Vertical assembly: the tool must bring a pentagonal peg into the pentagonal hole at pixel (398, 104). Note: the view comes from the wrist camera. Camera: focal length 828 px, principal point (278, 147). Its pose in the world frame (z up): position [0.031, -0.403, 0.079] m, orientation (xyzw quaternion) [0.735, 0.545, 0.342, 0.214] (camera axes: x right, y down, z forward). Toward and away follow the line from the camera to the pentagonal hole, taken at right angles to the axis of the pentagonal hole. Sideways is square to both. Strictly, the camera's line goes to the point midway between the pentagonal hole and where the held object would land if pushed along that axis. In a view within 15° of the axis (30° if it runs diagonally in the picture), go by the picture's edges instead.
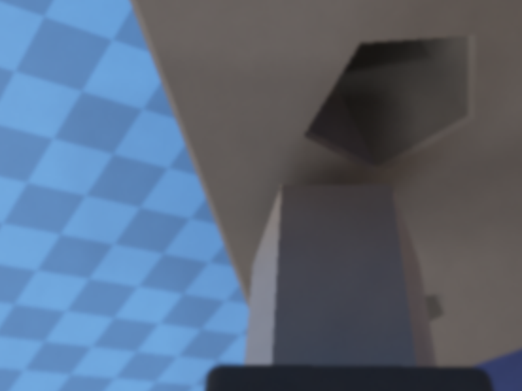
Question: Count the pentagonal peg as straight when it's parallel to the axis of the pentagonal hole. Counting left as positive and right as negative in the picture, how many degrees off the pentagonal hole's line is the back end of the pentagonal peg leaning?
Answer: 11°
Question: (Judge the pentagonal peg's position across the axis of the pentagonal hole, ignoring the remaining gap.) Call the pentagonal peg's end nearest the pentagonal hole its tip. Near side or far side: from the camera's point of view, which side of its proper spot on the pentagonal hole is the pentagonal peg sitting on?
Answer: Far side
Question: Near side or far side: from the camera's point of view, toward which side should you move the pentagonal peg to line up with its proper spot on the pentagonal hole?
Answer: Near side
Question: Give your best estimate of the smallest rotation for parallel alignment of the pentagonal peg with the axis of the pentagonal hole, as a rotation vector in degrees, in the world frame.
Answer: [-15, 16, 0]
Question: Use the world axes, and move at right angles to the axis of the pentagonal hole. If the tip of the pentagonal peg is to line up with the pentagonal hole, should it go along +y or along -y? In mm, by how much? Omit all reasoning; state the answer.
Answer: +y, 11.9 mm
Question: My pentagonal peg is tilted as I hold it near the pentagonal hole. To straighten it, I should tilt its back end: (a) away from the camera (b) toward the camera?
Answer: a
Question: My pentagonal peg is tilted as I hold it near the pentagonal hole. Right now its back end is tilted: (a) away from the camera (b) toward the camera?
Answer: b
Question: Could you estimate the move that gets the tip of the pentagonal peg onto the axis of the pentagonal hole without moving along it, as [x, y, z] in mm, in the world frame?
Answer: [-13.4, 11.9, 0.0]
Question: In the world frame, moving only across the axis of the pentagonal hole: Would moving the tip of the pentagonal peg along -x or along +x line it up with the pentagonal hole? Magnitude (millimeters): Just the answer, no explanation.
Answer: -x, 13.4 mm
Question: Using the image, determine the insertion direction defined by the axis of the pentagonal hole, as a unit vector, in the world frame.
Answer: [0.00, 0.00, -1.00]
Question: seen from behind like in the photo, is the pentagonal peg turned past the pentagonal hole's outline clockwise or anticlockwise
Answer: anticlockwise
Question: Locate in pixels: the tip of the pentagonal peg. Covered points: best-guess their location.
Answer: (336, 239)
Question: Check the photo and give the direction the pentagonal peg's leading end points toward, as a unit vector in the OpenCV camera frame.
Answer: [0.03, -0.55, 0.84]
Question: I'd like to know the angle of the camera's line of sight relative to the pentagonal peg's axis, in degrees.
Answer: 39 degrees
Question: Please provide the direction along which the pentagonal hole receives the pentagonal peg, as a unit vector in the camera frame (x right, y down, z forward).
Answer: [-0.27, -0.69, 0.67]
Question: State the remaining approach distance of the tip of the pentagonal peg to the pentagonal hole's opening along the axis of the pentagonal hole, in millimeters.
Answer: 6.4 mm
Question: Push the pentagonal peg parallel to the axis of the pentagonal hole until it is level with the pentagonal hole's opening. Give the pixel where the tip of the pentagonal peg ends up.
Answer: (320, 202)
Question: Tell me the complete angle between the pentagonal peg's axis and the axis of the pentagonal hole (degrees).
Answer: 22 degrees
